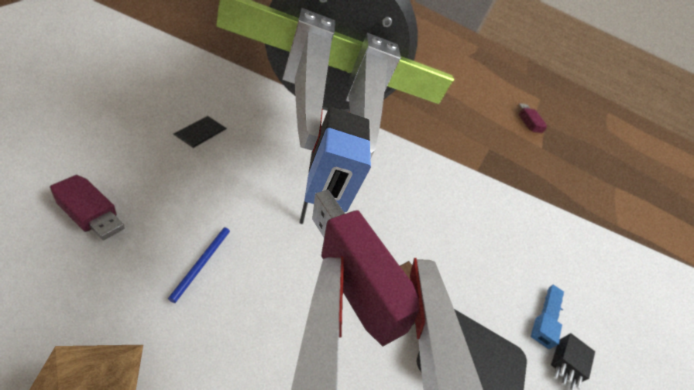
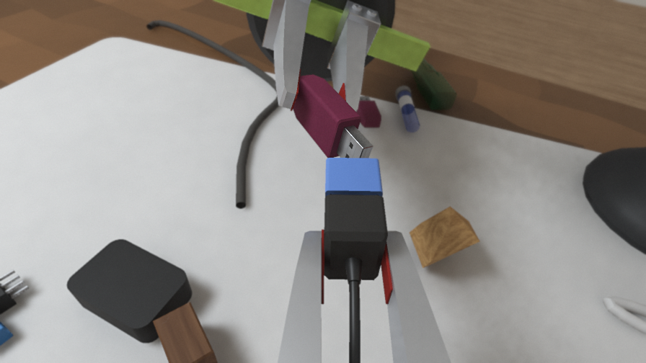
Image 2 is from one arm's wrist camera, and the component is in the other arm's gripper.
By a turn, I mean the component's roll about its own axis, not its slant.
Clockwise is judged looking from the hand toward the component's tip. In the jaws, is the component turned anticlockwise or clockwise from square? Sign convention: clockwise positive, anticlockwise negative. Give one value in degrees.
9

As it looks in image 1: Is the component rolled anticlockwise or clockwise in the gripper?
Clockwise
